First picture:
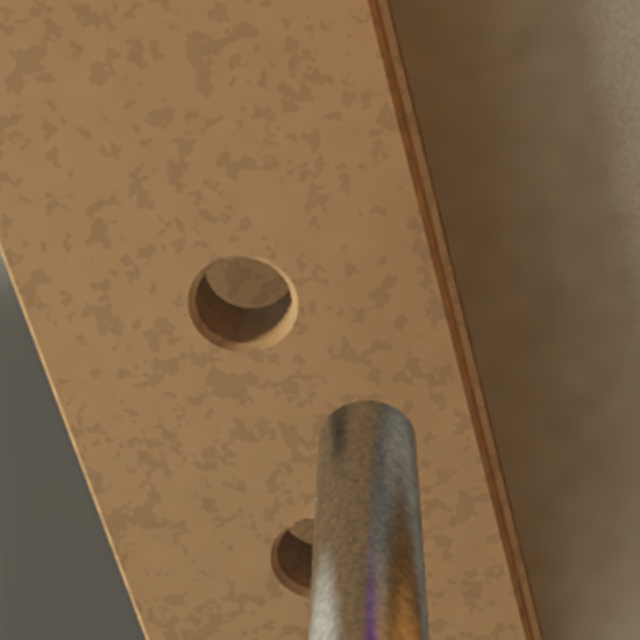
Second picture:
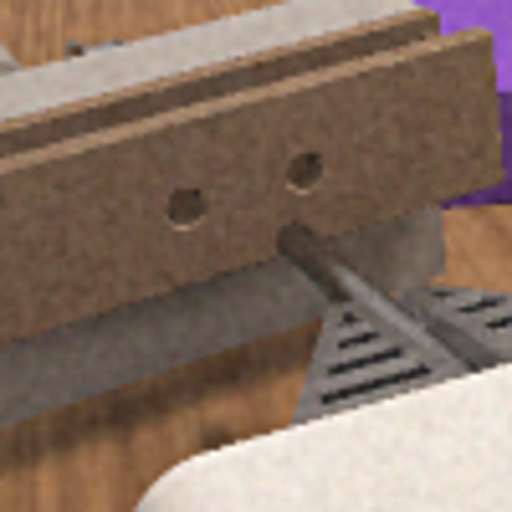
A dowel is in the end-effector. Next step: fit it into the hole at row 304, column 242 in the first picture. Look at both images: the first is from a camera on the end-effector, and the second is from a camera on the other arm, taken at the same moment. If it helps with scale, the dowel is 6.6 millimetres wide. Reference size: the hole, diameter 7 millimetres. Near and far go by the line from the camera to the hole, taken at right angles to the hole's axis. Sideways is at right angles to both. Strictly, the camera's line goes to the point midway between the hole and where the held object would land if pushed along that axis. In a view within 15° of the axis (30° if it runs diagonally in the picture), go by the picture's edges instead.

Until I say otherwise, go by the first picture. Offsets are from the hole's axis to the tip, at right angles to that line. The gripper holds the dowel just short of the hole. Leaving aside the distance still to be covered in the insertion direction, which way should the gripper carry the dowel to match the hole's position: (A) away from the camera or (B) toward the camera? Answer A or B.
B

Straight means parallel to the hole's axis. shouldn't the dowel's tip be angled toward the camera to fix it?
no

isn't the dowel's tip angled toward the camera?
yes

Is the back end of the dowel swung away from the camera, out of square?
Yes

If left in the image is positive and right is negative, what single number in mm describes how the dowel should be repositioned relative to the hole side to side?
+9.5 mm
